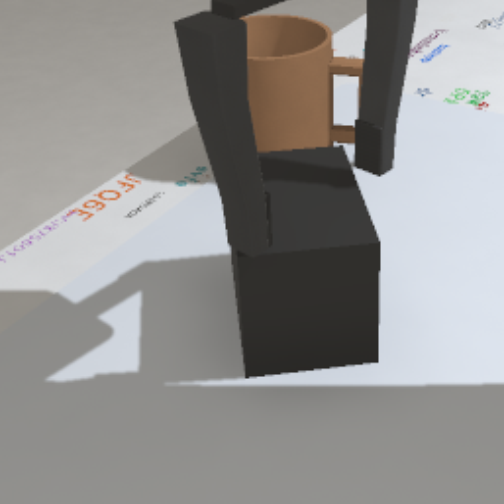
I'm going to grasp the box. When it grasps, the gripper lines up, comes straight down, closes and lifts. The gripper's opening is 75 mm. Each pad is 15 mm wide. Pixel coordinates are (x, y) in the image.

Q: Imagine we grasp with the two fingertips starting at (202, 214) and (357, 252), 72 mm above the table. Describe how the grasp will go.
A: The fingers miss it, and close on air.
